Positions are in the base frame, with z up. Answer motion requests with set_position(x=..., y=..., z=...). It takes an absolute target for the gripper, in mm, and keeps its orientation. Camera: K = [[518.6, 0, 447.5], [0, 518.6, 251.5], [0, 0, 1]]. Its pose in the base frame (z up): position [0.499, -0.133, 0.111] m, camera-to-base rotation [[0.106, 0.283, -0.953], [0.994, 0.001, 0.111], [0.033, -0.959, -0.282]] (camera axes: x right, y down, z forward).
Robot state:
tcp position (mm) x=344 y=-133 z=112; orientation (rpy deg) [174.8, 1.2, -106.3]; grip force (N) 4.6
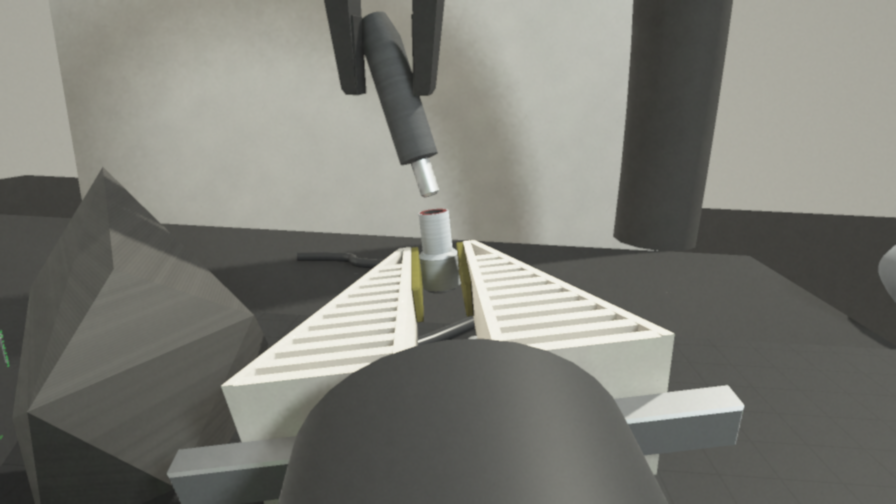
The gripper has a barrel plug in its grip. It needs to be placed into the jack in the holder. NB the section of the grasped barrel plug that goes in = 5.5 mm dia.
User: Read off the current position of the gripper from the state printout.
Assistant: x=344 y=-133 z=112

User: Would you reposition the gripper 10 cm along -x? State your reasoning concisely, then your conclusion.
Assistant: Now at x=344 y=-133 z=112
Move by x=-100 y=0 z=0
x: 344 - 100 = 244
y: -133 + 0 = -133
z: 112 + 0 = 112
Final answer: set_position(x=244, y=-133, z=112)
